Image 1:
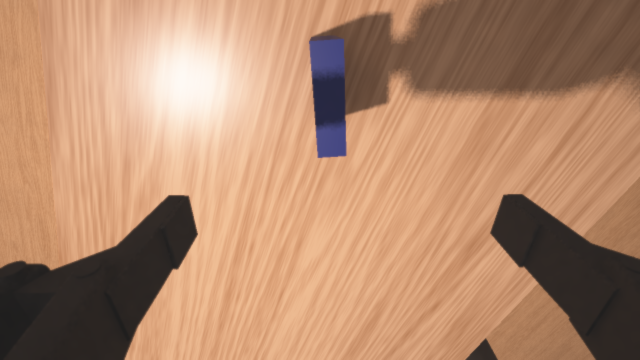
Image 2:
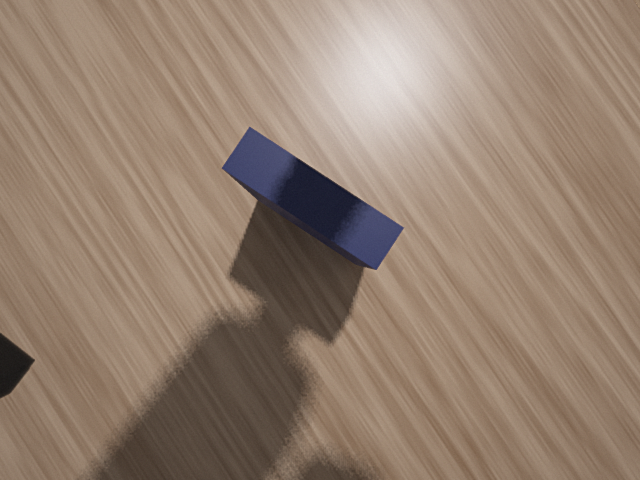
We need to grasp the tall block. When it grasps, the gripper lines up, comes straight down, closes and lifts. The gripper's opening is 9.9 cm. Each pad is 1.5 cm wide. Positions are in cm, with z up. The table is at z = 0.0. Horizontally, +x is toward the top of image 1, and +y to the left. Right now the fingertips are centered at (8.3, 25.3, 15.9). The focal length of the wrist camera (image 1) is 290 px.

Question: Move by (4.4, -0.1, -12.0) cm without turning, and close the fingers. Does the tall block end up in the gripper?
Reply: Yes

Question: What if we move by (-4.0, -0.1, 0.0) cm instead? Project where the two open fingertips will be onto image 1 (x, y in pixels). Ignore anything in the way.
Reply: (218, 301) and (470, 299)

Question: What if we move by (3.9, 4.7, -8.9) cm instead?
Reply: (151, 60) and (337, 61)

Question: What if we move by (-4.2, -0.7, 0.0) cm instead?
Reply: (232, 304) and (482, 302)

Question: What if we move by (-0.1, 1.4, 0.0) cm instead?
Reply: (150, 218) and (451, 217)

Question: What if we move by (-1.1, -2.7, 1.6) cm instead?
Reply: (271, 277) and (603, 275)

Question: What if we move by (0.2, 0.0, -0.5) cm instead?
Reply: (197, 202) and (490, 201)

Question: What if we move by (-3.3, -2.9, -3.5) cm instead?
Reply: (293, 230) and (495, 229)
